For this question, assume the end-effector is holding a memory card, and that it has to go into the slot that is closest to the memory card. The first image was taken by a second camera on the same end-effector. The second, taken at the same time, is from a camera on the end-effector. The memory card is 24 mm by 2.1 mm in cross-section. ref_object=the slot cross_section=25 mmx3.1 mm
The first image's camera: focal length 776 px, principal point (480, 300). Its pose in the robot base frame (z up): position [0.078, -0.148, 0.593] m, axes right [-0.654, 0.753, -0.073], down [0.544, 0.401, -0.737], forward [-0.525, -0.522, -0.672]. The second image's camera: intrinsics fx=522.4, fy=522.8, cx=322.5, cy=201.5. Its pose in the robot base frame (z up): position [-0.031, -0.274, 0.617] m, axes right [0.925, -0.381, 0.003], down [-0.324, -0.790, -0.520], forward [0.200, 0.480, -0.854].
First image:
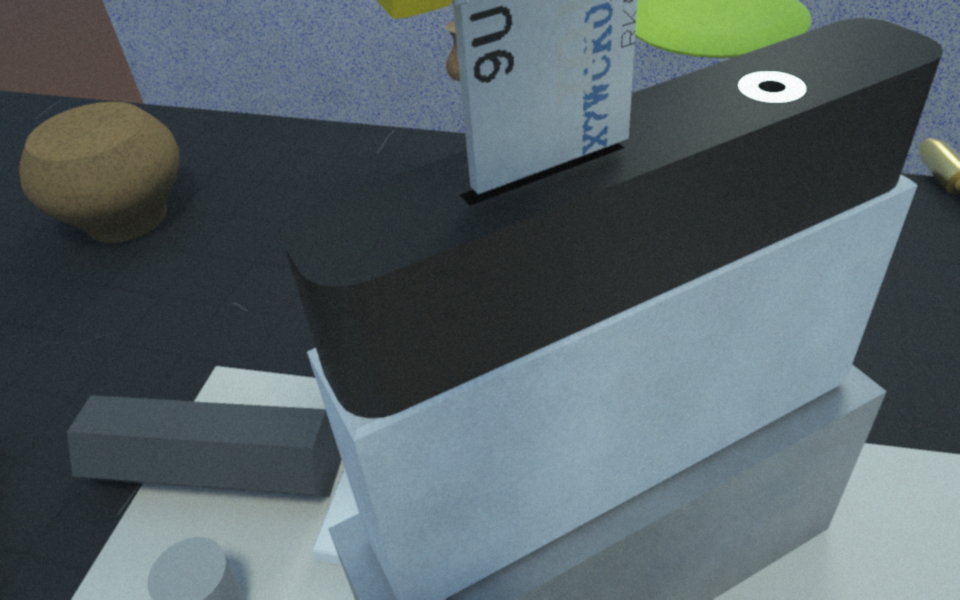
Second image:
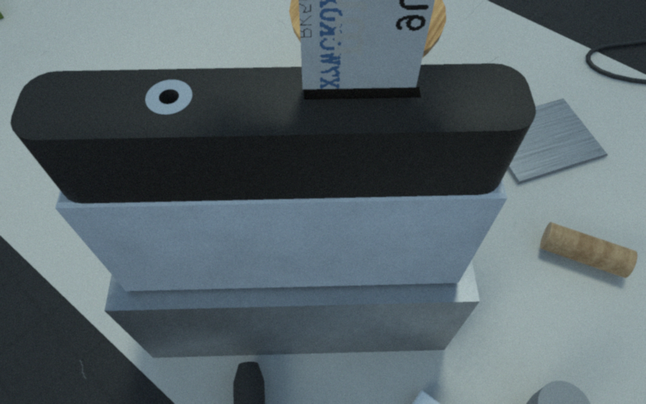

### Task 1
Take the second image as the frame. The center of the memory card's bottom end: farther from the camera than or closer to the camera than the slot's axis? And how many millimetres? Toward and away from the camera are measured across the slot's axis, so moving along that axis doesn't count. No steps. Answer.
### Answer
0.8 mm farther
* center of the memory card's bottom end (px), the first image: (551, 163)
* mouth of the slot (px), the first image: (544, 170)
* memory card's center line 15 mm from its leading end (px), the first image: (550, 59)
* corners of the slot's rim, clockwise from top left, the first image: (458, 194), (612, 138), (625, 148), (469, 206)
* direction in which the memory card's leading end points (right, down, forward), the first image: [0.07, 0.74, 0.67]
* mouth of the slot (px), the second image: (362, 93)
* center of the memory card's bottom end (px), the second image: (359, 85)
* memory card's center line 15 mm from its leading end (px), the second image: (363, 28)
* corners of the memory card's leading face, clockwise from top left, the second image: (302, 82), (414, 80), (415, 87), (302, 89)
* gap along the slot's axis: 1.5 mm
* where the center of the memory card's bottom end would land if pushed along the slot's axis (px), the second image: (358, 90)
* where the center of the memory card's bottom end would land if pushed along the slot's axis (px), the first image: (551, 172)
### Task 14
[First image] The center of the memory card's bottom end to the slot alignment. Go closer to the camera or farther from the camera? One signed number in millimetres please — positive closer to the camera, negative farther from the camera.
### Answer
-0.4
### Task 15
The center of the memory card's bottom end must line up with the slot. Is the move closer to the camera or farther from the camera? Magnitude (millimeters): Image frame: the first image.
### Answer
0.4 mm farther
